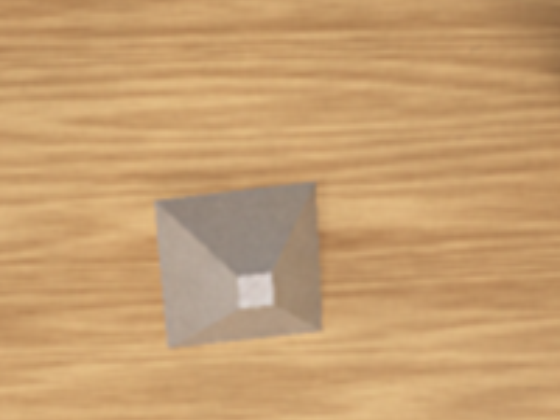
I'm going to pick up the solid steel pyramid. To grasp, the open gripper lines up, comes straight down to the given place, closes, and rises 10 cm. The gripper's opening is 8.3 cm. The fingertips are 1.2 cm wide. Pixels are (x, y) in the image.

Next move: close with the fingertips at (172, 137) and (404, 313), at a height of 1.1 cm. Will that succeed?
No
